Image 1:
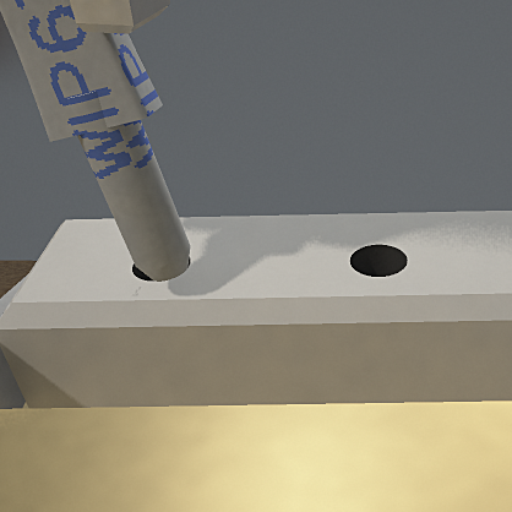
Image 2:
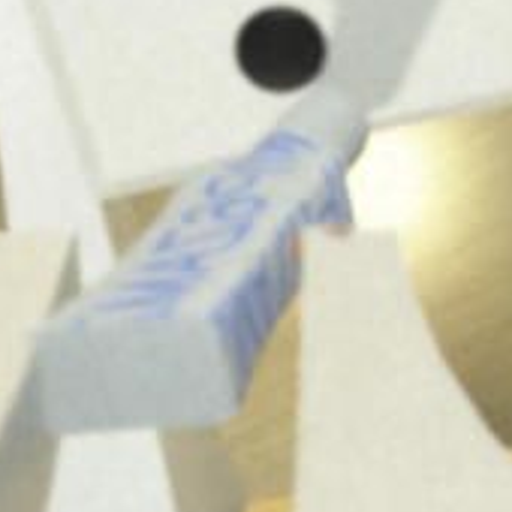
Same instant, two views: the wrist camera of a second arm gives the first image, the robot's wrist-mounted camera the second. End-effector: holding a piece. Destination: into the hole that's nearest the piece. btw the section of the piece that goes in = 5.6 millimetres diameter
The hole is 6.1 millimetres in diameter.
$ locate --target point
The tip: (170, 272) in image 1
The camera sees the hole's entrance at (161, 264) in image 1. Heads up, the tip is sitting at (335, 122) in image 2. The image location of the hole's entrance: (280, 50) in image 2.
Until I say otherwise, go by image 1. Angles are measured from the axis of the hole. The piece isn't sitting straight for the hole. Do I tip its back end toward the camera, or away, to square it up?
Toward

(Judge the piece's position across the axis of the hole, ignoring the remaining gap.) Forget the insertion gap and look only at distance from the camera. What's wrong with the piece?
Too close to the camera.

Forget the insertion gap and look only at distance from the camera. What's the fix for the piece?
Move it away from the camera.

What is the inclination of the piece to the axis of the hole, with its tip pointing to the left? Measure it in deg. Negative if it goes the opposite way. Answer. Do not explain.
-9

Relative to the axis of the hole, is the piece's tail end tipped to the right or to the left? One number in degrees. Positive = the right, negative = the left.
-9

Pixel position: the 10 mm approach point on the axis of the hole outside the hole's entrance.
(140, 179)

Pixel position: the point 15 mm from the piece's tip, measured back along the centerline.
(107, 123)

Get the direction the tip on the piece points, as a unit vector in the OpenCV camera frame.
[0.24, 0.85, 0.48]

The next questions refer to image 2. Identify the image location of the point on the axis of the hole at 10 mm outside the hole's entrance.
(277, 109)

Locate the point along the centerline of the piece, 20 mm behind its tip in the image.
(247, 229)

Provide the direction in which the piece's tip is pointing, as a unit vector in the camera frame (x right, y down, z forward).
[0.24, -0.39, 0.89]

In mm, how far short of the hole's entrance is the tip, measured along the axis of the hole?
2.3 mm

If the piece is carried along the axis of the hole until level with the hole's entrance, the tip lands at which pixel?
(334, 108)

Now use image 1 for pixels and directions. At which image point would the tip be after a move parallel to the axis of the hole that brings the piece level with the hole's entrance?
(174, 290)

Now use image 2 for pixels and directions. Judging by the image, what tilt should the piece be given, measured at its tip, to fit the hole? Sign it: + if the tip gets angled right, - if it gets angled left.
-14°

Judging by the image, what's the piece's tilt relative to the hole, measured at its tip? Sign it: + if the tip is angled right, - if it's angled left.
14°

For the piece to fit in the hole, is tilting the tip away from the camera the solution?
No

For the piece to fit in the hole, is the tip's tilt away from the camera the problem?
Yes
